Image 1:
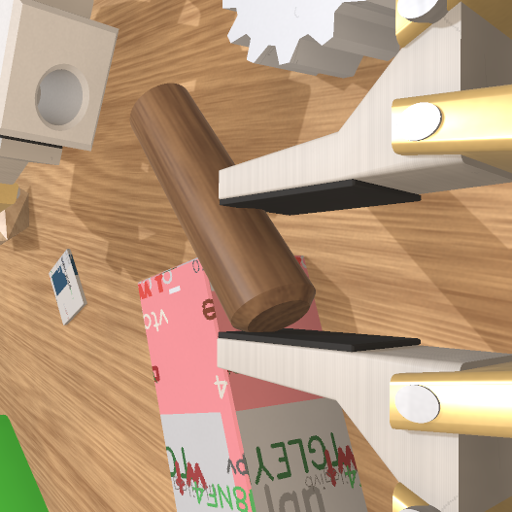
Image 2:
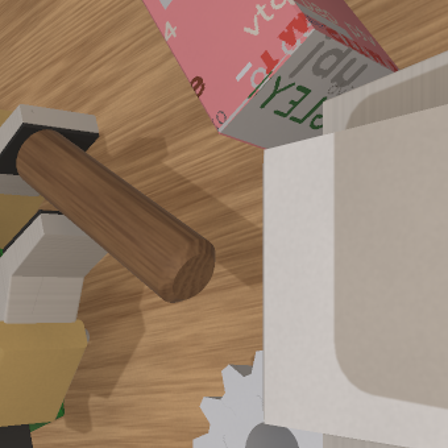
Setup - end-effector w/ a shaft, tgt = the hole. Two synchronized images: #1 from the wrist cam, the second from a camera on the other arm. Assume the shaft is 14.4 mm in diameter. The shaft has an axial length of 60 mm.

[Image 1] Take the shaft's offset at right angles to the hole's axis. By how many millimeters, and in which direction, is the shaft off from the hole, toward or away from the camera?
4 mm away from the camera
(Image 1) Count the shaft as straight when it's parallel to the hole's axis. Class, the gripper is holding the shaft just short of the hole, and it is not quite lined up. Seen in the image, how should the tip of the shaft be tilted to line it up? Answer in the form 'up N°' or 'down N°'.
down 32°
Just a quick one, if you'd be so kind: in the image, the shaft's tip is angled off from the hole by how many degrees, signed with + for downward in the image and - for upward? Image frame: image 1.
-32°
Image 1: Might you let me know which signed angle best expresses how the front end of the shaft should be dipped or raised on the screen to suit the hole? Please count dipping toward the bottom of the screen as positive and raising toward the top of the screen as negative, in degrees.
+32°
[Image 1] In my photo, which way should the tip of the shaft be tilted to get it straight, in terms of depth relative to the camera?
Toward the camera
